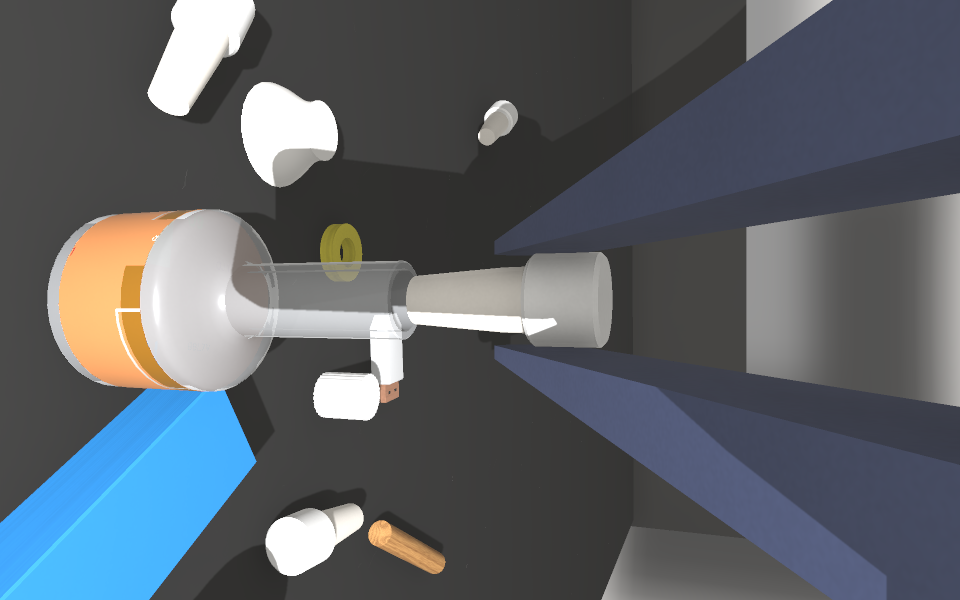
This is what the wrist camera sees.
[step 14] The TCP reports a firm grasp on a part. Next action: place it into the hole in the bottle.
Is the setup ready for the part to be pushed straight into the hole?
Yes. It's lined up and straight, so guide it straight in.
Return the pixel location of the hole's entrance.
(405, 300)
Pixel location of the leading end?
(416, 300)
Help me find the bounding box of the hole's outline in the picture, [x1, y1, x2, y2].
[390, 268, 418, 331]
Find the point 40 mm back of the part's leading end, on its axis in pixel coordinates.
(583, 299)
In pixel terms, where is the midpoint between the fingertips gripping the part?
(528, 299)
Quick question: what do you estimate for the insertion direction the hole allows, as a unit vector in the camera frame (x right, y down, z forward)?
[-0.94, 0.00, 0.34]
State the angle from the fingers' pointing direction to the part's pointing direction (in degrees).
56°
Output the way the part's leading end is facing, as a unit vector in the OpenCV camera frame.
[-0.94, 0.00, 0.34]
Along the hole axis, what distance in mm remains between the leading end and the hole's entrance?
3.0 mm
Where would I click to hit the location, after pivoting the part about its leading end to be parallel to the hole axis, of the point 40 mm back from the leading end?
(583, 300)
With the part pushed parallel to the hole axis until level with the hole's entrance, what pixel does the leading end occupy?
(405, 300)
